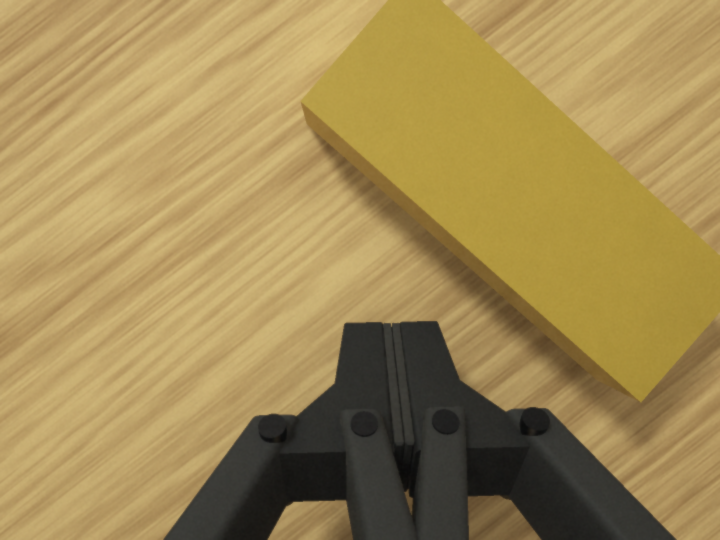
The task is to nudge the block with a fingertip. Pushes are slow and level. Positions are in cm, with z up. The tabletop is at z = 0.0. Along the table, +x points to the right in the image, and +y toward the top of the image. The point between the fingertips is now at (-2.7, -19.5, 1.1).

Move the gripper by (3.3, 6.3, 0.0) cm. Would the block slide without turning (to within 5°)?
No.

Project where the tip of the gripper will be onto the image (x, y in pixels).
(544, 54)
